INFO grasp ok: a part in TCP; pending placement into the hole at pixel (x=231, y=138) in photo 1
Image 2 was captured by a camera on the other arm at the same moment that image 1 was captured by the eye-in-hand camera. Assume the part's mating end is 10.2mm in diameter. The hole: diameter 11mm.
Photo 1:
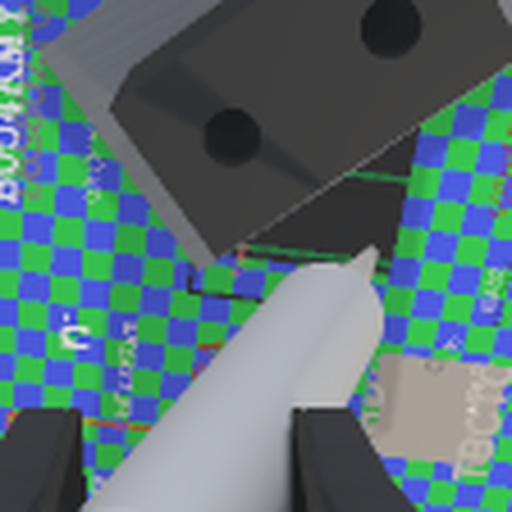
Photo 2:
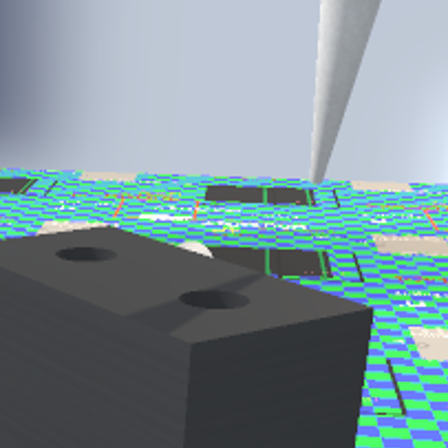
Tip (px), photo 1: (372, 252)
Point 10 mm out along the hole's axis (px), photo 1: (233, 148)
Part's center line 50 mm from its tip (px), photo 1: (305, 347)
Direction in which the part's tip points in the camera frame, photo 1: [0.32, -0.41, 0.85]
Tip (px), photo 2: (316, 181)
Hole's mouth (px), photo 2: (214, 299)
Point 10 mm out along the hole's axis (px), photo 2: (219, 233)
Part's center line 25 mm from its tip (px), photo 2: (344, 30)
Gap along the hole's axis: 13.6 mm
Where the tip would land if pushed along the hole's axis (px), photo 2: (306, 262)
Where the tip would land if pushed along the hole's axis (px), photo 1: (362, 232)
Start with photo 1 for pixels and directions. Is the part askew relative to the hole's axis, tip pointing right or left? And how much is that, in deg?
Right, 19°
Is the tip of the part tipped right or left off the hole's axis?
Right
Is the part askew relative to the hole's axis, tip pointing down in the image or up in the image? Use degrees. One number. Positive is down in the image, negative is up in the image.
-1
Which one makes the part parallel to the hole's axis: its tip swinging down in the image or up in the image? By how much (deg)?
Down, 1°
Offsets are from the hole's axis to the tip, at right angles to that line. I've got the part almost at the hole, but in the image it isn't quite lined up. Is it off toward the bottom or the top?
bottom
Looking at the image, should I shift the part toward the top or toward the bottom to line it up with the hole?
Shift it toward the top of the image.
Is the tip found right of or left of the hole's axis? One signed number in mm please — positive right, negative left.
25.7
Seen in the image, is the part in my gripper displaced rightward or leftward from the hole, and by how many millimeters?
Rightward, 25.7 mm
